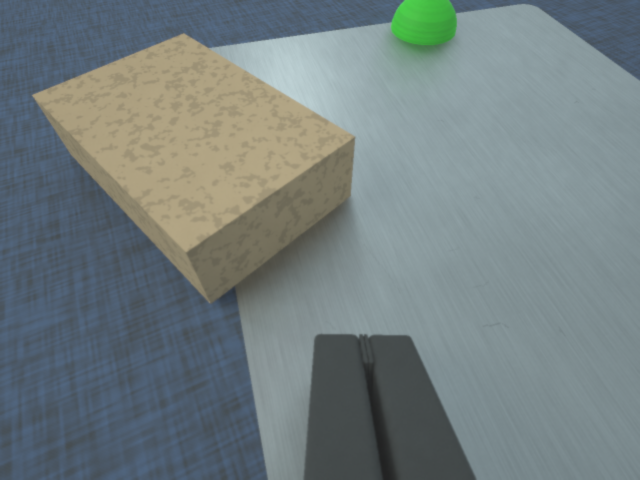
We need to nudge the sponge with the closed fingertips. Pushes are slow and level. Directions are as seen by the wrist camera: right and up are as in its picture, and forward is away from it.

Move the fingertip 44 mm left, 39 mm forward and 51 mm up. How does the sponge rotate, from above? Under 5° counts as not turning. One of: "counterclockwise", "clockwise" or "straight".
straight

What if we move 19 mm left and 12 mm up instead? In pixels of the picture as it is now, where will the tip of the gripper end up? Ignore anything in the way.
(291, 331)

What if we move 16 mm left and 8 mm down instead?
(301, 402)

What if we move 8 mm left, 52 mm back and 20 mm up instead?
(342, 360)

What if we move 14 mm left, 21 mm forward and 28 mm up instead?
(311, 267)
